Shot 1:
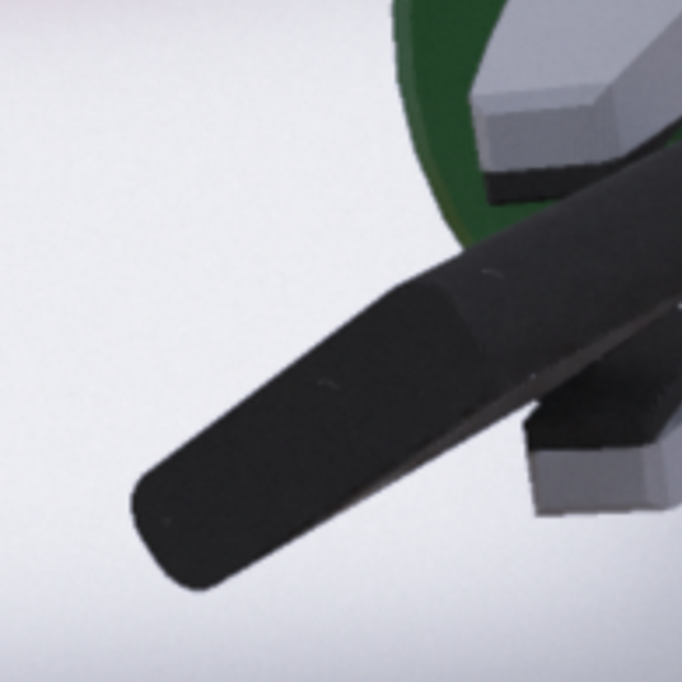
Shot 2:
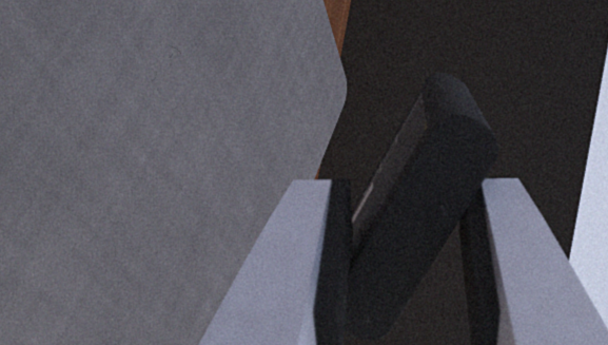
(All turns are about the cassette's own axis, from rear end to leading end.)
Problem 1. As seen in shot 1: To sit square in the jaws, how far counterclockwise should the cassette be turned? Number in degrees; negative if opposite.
-30
